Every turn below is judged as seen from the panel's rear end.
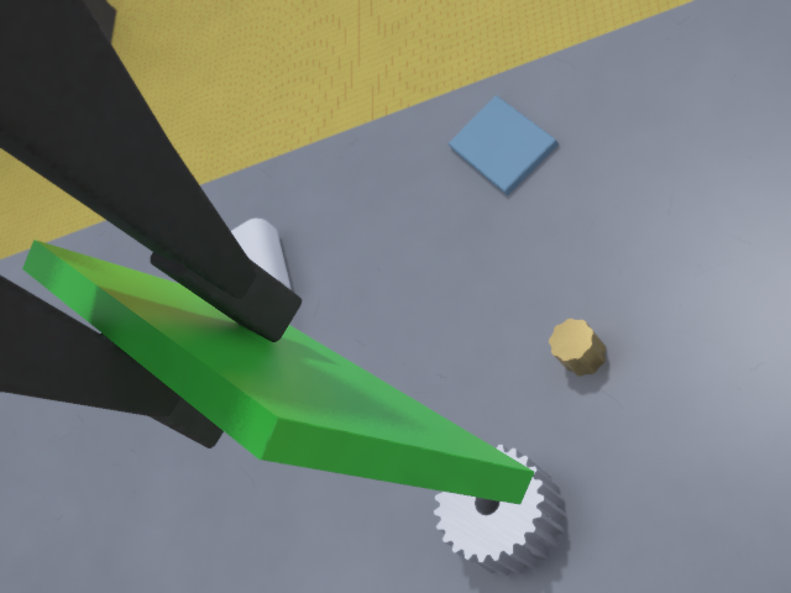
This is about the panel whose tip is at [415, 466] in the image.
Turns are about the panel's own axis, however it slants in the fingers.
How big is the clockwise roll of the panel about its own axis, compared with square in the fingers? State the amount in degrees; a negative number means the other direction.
15
